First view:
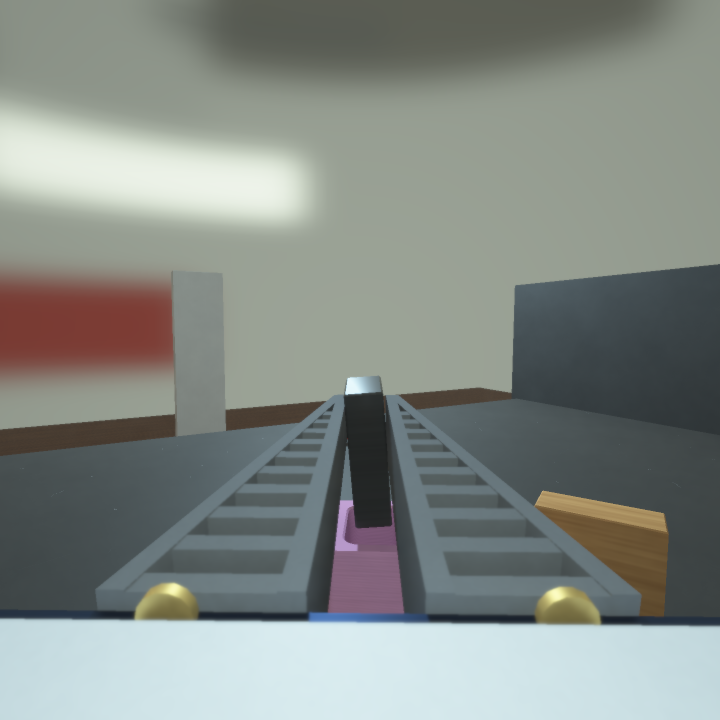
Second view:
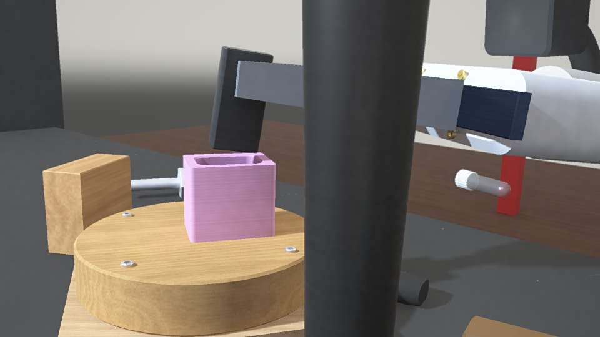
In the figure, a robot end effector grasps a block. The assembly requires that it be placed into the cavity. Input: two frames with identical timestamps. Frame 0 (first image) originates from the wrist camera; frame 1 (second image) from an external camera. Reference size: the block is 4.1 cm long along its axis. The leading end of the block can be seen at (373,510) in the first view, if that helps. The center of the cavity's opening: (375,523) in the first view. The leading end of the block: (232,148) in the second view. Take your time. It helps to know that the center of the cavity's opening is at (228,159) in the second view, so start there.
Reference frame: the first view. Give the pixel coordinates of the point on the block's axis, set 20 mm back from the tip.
(368,450)
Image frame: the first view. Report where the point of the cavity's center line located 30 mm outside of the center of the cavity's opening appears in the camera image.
(375,429)
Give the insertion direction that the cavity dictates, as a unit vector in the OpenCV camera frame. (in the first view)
[0.00, 1.00, 0.08]
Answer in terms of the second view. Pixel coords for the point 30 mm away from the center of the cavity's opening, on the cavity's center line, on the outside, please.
(228,87)
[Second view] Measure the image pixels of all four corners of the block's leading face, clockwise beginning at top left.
(209,143), (251,147), (256,153), (213,149)
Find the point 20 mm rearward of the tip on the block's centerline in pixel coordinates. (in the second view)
(240,101)
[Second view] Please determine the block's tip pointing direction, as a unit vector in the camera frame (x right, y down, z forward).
[-0.18, 0.95, 0.24]
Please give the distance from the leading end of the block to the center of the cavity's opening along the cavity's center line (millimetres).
5
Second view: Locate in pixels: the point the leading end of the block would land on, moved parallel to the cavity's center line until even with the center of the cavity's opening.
(232,159)
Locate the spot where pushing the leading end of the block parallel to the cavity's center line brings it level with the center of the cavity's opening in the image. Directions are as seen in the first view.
(373,525)
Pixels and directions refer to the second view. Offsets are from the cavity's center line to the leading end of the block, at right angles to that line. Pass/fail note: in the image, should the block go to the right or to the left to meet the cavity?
To the left
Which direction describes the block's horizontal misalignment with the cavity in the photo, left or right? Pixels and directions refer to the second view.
Right
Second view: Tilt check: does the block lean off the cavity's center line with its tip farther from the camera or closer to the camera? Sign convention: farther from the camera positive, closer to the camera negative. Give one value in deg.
3
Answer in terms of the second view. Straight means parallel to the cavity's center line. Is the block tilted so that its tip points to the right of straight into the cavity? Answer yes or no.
no
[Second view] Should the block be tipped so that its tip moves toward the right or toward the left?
Its tip should move toward the right.
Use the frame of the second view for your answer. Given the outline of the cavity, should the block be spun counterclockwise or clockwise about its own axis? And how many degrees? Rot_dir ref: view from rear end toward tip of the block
1° clockwise
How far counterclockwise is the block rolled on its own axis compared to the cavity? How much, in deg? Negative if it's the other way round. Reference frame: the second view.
1
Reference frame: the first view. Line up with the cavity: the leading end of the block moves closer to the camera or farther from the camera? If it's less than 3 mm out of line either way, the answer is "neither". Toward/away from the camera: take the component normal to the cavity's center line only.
neither
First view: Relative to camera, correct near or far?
Far
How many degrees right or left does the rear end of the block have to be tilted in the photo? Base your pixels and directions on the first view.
4° right.
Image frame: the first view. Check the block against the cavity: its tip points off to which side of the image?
Right
